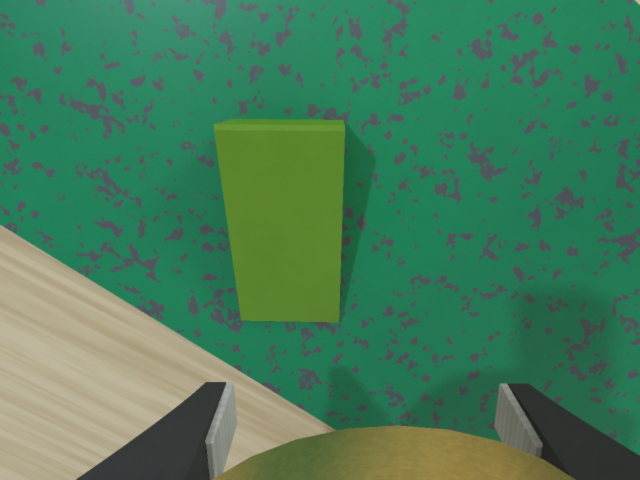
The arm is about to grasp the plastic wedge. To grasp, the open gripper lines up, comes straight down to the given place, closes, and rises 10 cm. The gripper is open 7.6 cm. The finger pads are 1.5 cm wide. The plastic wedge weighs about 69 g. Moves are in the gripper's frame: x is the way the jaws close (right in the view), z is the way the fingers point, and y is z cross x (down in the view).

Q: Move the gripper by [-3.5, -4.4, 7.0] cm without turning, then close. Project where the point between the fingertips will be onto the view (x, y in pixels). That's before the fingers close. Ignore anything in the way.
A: [269, 202]

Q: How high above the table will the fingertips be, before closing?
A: 1.4 cm

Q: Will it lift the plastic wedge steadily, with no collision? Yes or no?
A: Yes

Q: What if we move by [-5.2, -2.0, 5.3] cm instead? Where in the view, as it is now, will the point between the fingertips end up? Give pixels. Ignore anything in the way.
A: [224, 273]

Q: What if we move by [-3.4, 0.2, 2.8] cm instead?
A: [263, 356]

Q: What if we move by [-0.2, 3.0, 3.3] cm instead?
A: [353, 415]

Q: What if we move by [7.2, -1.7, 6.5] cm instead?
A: [531, 268]
